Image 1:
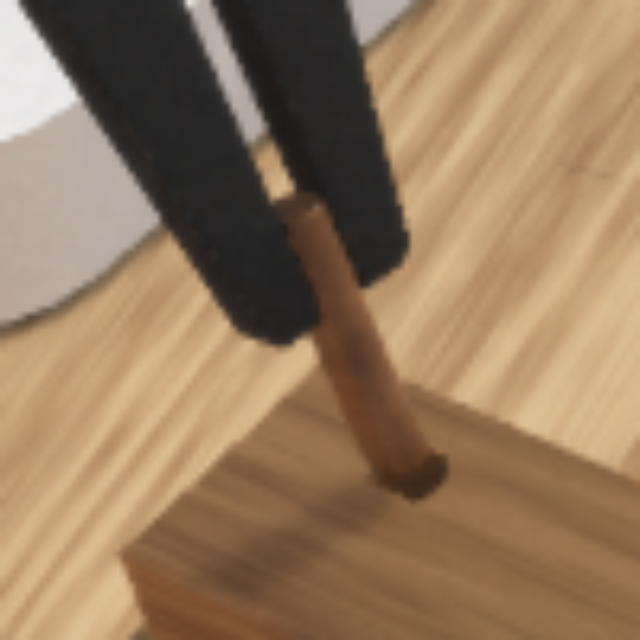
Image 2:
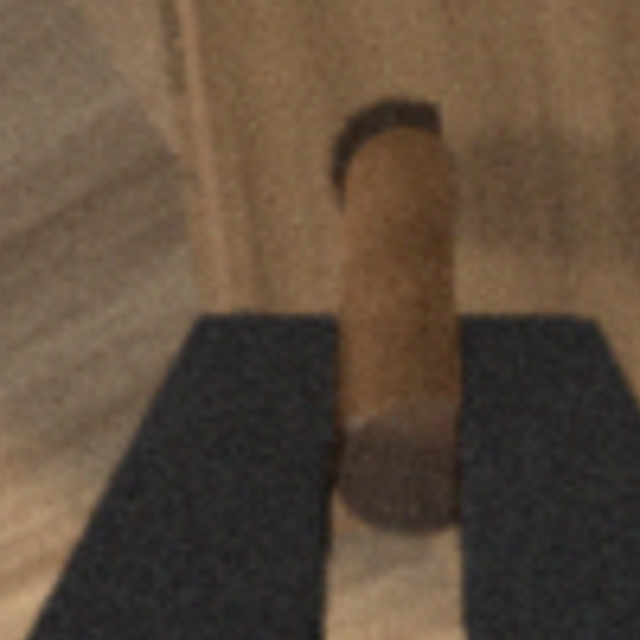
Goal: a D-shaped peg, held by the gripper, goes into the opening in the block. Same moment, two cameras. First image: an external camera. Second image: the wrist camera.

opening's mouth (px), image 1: (407,475)
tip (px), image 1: (397,461)
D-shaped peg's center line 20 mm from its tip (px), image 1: (329,307)
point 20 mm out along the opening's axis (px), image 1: (360,338)
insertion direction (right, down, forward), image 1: [0.26, 0.63, 0.73]
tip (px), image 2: (410,185)
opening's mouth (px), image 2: (404,169)
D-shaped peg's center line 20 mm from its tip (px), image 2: (412,345)
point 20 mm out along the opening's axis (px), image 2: (418,242)
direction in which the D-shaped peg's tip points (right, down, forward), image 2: [0.00, -0.33, 0.94]
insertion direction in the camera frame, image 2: [-0.04, -0.11, 0.99]
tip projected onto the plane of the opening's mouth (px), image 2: (409,178)
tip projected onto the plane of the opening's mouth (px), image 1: (402,475)
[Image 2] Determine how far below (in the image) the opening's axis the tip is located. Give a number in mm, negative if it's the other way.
0.5
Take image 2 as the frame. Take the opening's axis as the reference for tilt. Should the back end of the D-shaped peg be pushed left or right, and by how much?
Right, 2°
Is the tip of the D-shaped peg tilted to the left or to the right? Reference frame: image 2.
The tip is tilted to the right.
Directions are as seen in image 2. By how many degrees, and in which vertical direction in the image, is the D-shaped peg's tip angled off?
13° up
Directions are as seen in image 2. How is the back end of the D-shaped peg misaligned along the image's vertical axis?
Tilted down
